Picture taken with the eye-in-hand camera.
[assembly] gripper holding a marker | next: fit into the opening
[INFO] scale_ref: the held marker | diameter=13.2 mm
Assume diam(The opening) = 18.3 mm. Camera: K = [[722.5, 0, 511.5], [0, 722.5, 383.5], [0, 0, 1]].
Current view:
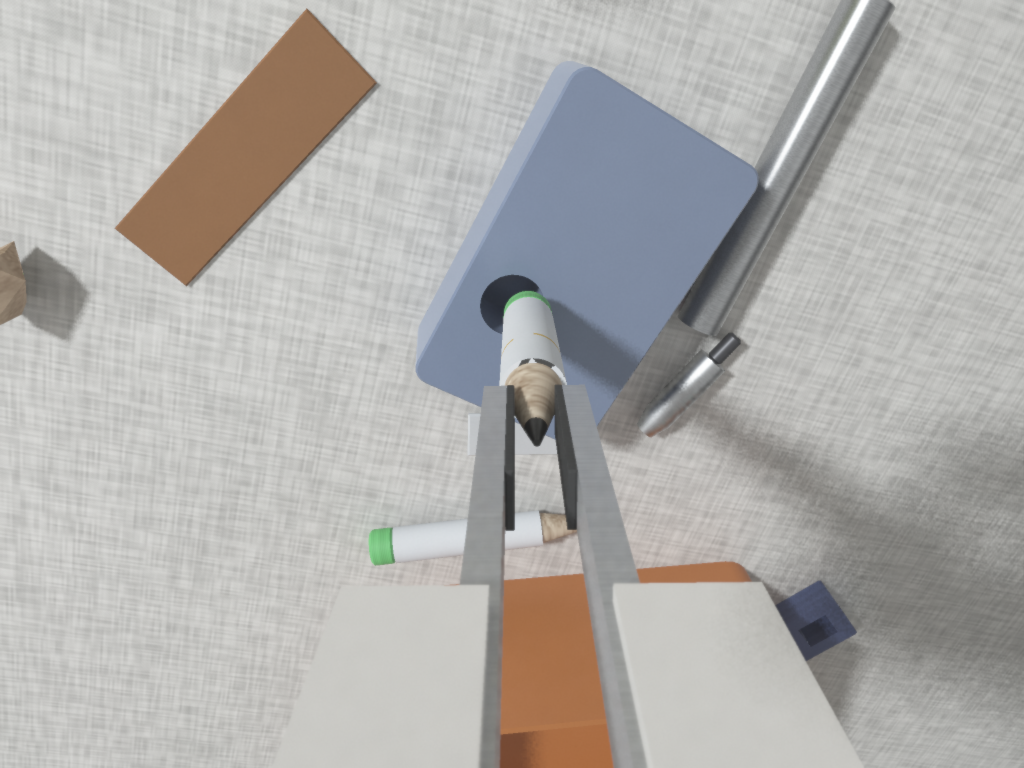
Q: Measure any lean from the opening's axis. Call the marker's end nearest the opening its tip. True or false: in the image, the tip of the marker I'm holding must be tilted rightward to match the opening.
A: False
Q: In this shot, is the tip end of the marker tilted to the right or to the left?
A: It's tilted to the right.
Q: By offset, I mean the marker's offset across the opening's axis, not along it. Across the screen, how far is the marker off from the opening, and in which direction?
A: 4 mm to the right
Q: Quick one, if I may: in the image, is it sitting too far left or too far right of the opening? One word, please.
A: right
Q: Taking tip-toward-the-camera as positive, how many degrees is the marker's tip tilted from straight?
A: -8.9 degrees
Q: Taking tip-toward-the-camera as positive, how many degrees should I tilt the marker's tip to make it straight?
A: 8.9 degrees
